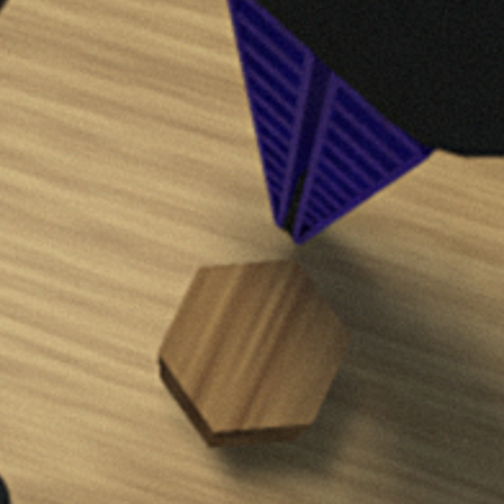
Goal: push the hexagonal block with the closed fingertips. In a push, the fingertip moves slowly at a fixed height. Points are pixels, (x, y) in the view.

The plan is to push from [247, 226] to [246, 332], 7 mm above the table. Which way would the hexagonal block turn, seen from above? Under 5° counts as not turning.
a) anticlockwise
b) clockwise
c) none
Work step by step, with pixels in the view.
In the view, it goes mostly down.
The center of mass is at [249, 359]. Projected to the push's height, it's at [246, 366].
The push's line passes through the center of mass.
Pushing down, through the center of mass, slides it with almost no turn.
Answer: c
